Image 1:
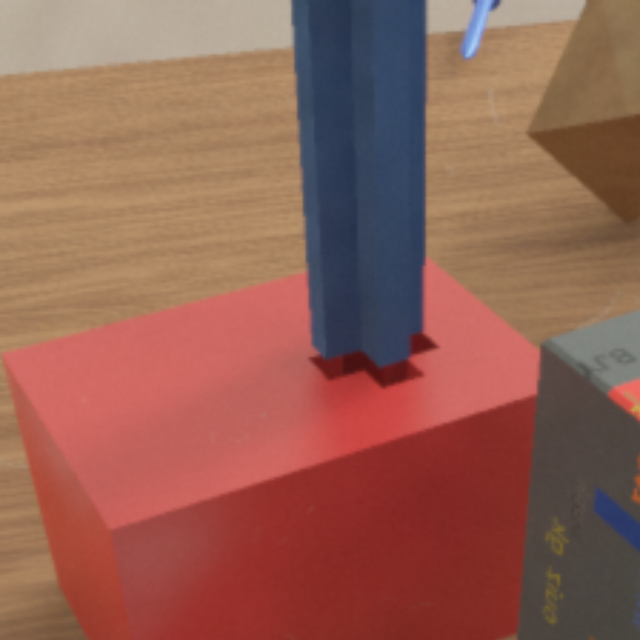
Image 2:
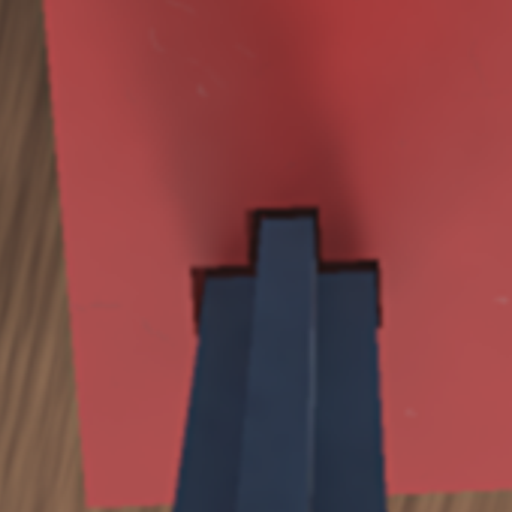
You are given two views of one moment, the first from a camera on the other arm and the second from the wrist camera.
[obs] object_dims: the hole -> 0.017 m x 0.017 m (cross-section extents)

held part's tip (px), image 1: (368, 337)
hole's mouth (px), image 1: (374, 352)
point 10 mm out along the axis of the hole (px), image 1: (372, 285)
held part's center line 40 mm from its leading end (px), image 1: (360, 23)
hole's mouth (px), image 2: (286, 297)
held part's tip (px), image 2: (291, 299)
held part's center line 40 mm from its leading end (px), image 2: (283, 483)
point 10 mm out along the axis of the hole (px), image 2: (284, 336)
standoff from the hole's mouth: 2.2 mm
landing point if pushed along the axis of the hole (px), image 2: (292, 290)
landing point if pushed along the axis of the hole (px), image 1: (368, 352)
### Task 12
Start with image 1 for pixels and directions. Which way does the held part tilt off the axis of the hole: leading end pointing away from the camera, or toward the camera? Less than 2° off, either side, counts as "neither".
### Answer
neither
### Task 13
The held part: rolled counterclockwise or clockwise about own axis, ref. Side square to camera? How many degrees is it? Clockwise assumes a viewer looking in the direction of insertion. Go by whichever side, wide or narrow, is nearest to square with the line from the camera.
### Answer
counterclockwise, 26.8°
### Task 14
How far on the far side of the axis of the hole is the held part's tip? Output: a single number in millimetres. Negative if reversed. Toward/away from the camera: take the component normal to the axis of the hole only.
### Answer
0.2
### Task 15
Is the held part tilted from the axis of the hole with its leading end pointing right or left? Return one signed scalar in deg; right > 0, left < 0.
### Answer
0.0
